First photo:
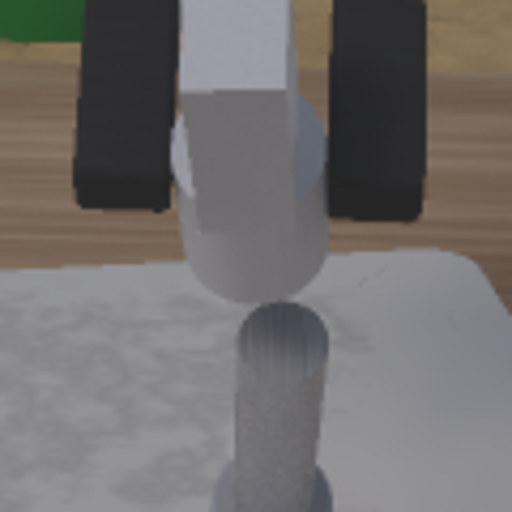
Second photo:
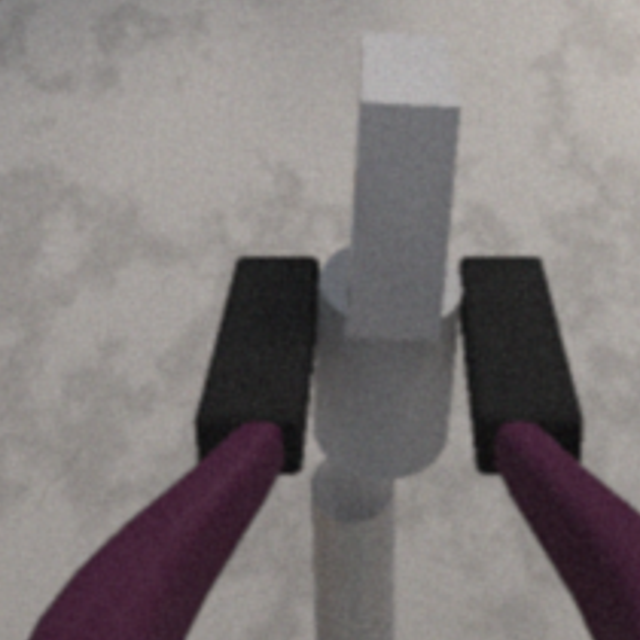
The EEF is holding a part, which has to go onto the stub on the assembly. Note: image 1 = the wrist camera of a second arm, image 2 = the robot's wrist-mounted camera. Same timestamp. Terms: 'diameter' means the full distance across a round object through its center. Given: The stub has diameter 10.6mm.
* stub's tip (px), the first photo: x=283, y=341
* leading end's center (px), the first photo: x=256, y=240
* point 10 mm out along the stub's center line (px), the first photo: x=286, y=296
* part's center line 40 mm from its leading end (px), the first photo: x=237, y=25
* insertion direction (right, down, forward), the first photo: [-0.03, 0.34, 0.94]
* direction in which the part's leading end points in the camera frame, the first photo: [0.04, 0.30, 0.95]
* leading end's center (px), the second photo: x=380, y=424
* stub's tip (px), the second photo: x=352, y=483
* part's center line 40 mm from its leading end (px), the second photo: x=404, y=104
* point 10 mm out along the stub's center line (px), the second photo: x=351, y=419
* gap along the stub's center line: 13.8 mm
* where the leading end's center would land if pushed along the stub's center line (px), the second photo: x=380, y=517
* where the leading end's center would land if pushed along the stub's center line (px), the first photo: x=254, y=305
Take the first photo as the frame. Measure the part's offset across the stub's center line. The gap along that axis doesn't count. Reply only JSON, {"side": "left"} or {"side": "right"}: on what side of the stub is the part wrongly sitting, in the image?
{"side": "left"}
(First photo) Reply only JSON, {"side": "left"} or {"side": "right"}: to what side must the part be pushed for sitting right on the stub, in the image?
{"side": "right"}
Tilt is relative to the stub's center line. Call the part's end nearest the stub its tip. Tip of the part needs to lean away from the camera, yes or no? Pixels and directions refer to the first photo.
No
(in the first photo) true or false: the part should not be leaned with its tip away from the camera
true
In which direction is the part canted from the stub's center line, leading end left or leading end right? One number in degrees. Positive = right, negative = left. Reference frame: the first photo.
4
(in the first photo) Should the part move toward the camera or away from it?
toward
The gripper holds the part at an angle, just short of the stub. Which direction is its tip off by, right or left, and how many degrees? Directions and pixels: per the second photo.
Left, 4 degrees
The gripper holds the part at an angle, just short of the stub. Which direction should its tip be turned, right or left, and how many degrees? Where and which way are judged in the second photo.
Right, 4 degrees
